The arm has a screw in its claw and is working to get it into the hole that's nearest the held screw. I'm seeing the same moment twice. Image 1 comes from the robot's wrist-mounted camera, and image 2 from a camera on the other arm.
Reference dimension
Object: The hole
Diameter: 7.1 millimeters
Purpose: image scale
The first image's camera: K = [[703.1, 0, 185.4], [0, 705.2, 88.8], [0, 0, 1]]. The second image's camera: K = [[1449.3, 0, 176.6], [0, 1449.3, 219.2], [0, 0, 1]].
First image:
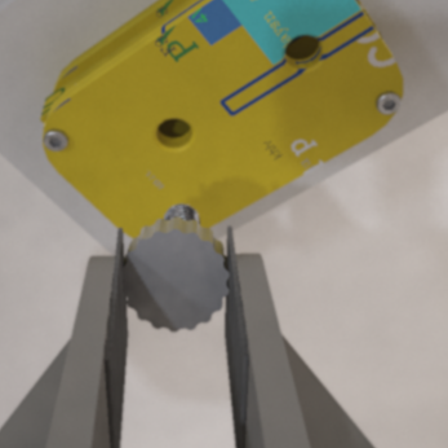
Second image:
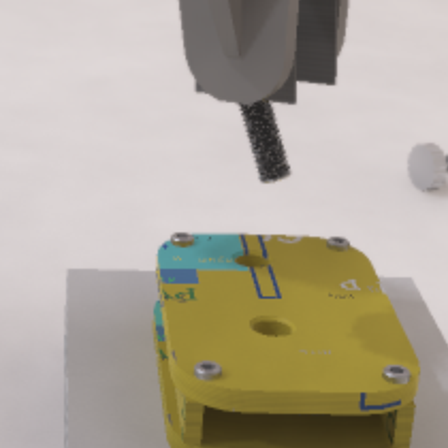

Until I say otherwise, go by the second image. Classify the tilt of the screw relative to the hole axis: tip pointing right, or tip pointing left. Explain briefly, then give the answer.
Tip at [275, 178]
10 mm back along its center line: [260, 124]
If it were straight, that would be at [280, 124]
The difference has a component of 20.2 px left
At about 5.77 px/mm, that's 20.2 / 5.77 = 3.5 mm
Its back end leans asin(3.5 / 10) = 20° that way, so its tip points right
Final answer: right
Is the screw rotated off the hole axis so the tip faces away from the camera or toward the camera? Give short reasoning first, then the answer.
If it were straight, the screw would be seen about 70° from end-on
It's seen about 78° from end-on
Its back end leans 78 - 70 = 8° away from the camera, so its tip points toward the camera
Final answer: toward
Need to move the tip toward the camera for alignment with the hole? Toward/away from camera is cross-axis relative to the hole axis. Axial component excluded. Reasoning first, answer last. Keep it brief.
The second image: tip at [275, 178], hole at [272, 325]
The first image: tip at [181, 220], hole at [174, 135]
Let g be the gap along the axis, d the offset away from the second image's camera, and s the offset to the right in the second image
s ≈ -1.9 mm
In the second image it looks 25.8 mm out along the axis: 0.9 g + 0.43 d = 25.8
In the first image it looks 1.0 mm across the axis (right is positive): 0.89 d + 0.45 s = 1.0
Solving: g = 27.7 mm, d = 2.1 mm
Final answer: yes
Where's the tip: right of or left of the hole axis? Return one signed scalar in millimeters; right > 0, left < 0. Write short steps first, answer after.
Tip at [275, 178], hole at [272, 325]
Gap along the axis ≈ 27.6 mm
Pushed straight in, it lands at [262, 319]
Its miss has a component of 10.4 px left
Scale that way ≈ 5.51 px/mm
Offset = 10.4 / 5.51 = 1.9 mm
Final answer: -1.9
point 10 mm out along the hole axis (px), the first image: [174, 166]
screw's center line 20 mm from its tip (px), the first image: [175, 273]
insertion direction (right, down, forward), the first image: [-0.02, -0.52, 0.85]
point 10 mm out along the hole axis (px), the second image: [277, 275]
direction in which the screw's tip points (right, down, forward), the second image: [0.28, 0.94, 0.22]
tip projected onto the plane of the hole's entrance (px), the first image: [179, 124]
